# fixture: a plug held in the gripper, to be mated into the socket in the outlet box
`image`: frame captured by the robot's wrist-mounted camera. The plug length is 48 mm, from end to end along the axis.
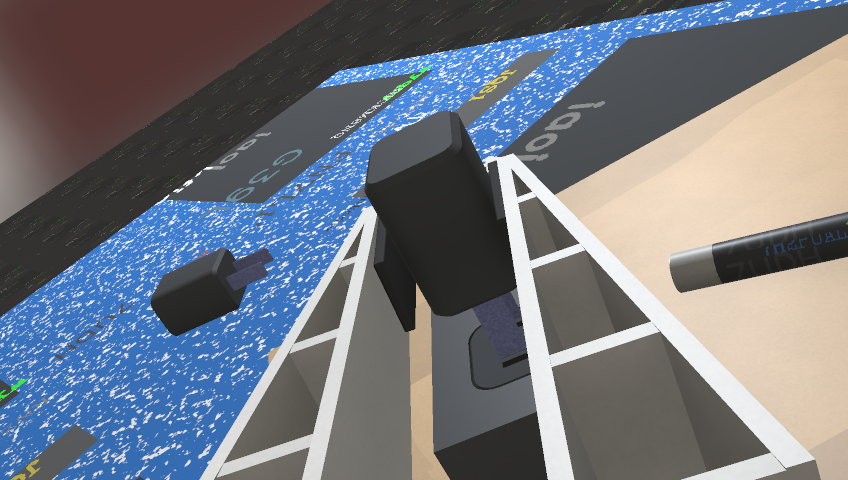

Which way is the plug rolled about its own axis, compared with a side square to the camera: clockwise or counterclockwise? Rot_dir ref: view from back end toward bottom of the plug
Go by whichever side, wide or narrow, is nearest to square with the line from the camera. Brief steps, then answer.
Across its bottom, its midline runs from (498, 341) to (525, 330)
Square to the camera, that would run from (498, 343) to (524, 329)
So it's rolled about 10° clockwise
Final answer: clockwise
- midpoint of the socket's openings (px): (514, 342)
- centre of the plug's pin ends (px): (511, 336)
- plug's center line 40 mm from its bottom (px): (428, 180)
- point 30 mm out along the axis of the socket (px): (453, 229)
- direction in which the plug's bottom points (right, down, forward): [0.44, 0.80, 0.40]
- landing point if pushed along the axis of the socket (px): (514, 342)
